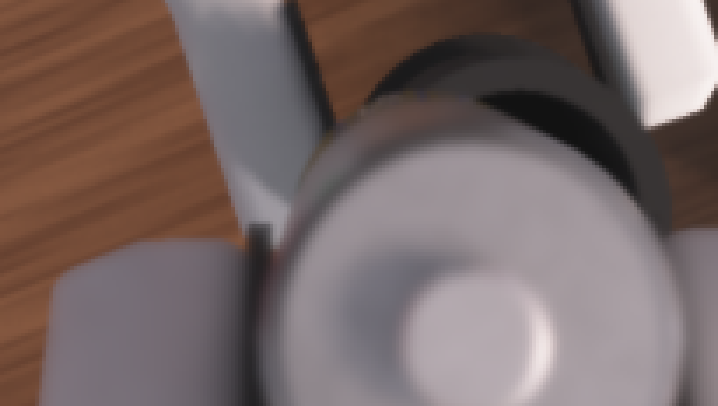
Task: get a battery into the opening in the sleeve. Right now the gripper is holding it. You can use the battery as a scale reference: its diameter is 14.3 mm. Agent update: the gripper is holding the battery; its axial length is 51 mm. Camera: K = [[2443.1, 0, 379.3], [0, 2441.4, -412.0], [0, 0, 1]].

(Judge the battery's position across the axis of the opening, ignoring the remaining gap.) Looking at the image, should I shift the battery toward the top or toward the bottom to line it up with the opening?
Shift it toward the bottom of the image.
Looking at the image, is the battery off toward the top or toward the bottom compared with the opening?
It's off toward the top of the image.
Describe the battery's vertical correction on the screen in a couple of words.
Move it down
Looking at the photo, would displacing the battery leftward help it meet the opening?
No
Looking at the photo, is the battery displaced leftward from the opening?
Yes
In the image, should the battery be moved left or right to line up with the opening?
Right
